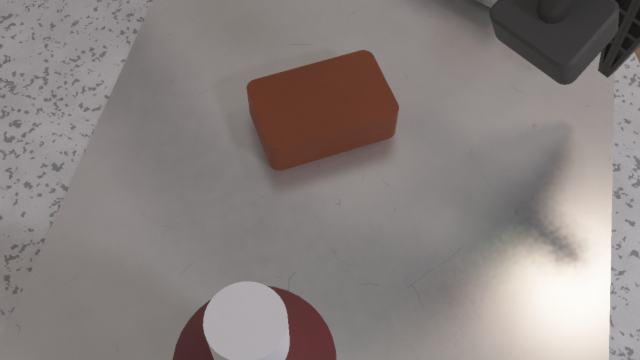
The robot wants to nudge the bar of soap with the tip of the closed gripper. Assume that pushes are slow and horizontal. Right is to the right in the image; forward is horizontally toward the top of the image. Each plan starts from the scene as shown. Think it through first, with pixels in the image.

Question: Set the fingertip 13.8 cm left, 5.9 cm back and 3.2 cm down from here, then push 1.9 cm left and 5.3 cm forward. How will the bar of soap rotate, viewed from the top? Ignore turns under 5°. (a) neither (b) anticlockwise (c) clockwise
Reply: Center of mass: (322, 109)
Path: (371, 185) to (337, 111)
Looking along the push, its line passes 0.9 cm right of the center of mass.
Pushing on the right turns it counterclockwise.
Answer: b

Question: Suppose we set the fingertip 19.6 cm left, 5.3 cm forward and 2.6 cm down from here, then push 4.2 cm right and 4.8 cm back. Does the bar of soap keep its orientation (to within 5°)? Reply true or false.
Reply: Center of mass: (322, 109)
Path: (276, 31) to (342, 90)
Looking along the push, its line passes 1.7 cm left of the center of mass.
Pushing on the left turns it clockwise.
Answer: false
